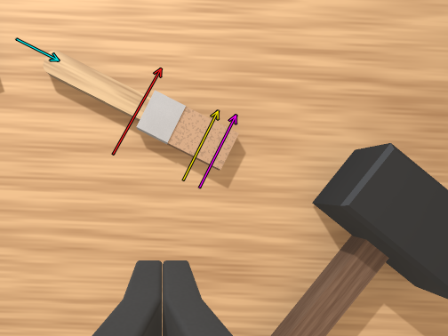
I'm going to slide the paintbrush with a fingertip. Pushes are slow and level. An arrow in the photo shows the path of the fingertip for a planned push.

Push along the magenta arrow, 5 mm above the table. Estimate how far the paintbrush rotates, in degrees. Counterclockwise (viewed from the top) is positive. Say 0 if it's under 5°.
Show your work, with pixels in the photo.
The push goes from (199, 187) to (235, 115).
In the photo, it goes mostly up.
The center of mass is at (147, 111).
The push's line passes right of the center of mass.
Pushing up, right of the center of mass, turns it counterclockwise.
Answer: 30
